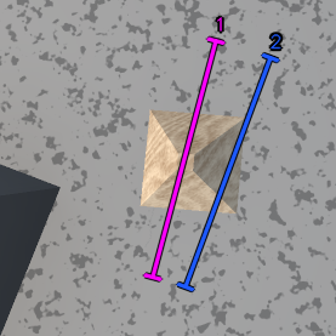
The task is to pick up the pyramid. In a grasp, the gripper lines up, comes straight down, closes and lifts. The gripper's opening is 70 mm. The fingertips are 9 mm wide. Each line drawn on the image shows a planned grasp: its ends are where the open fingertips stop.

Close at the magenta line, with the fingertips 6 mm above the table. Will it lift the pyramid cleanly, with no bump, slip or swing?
No
